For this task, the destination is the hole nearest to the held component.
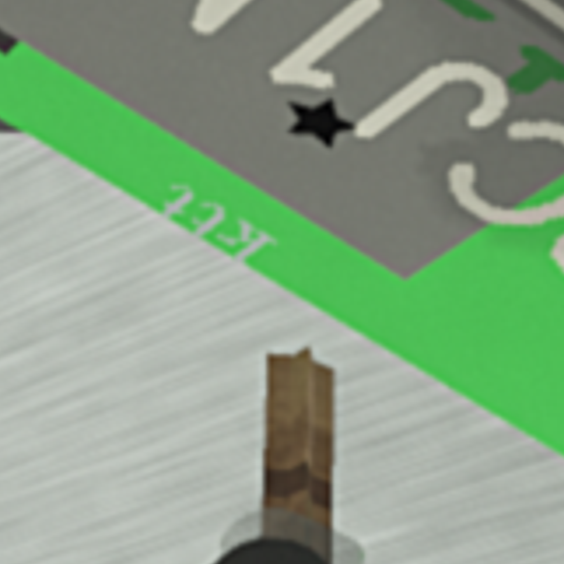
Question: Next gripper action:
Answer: Swing the held component's rear end 8 degrees left and 4 degrees farther from the camera, pivoting on its tip. Move the held component 2.1 mm left and 3.1 mm farther from the camera. Then push it straight in.
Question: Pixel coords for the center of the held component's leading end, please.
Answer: (297, 366)
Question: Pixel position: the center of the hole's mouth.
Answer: (319, 122)
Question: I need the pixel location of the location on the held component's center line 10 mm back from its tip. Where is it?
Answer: (294, 482)
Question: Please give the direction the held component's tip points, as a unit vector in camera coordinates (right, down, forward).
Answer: [0.02, -0.86, 0.51]
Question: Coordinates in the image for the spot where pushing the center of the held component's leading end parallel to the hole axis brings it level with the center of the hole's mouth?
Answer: (352, 101)
